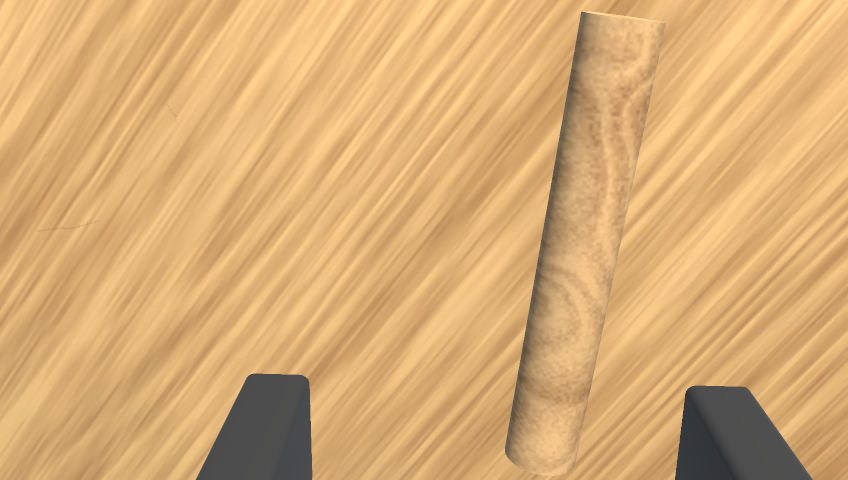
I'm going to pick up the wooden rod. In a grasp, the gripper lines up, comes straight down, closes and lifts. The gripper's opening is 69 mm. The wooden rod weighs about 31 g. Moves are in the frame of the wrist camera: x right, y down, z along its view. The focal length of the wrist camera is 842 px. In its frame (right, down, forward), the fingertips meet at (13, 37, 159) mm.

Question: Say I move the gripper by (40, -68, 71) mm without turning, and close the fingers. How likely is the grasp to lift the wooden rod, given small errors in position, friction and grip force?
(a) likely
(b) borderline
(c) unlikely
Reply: b

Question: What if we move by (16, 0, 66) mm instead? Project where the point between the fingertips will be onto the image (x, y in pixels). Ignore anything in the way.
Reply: (532, 376)

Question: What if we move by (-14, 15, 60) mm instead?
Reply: (420, 437)

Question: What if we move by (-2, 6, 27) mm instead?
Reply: (474, 431)

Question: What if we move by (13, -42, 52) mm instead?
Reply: (529, 218)
